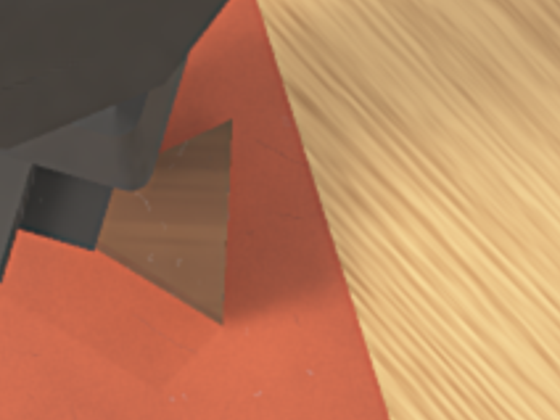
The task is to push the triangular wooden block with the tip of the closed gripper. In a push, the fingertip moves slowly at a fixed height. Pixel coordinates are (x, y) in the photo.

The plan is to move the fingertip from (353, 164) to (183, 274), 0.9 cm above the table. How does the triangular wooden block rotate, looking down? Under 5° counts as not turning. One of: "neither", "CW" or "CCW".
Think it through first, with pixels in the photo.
In the photo, it goes mostly left.
The center of mass is at (168, 221).
The push's line passes below the center of mass.
Pushing left, below the center of mass, turns it clockwise.
Answer: CW
